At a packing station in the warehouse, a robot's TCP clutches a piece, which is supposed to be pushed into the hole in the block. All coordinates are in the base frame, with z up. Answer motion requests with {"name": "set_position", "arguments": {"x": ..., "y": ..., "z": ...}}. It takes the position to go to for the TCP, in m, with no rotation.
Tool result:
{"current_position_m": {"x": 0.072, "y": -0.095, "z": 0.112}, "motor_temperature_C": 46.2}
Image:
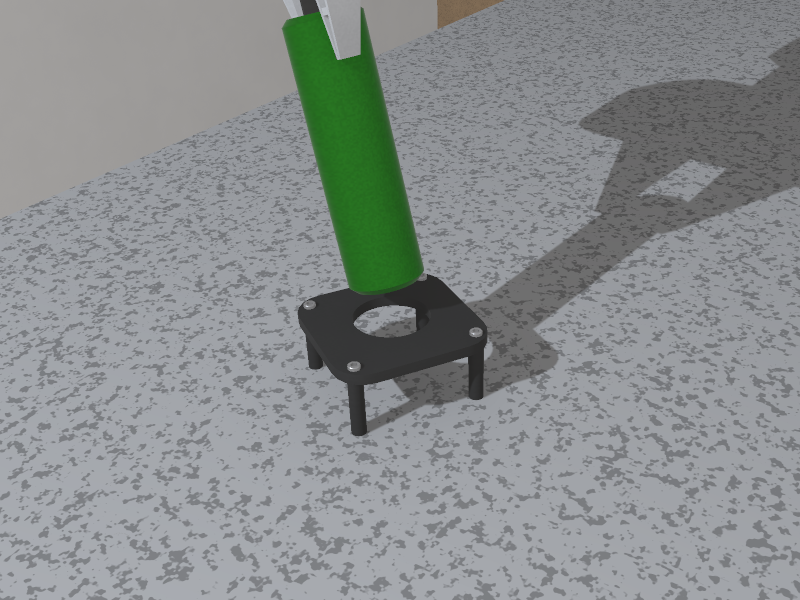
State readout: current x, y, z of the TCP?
{"x": 0.072, "y": -0.095, "z": 0.112}
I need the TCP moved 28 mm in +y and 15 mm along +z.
{"name": "set_position", "arguments": {"x": 0.072, "y": -0.067, "z": 0.127}}
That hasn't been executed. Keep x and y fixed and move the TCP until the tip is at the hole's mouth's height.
{"name": "set_position", "arguments": {"x": 0.072, "y": -0.095, "z": 0.101}}
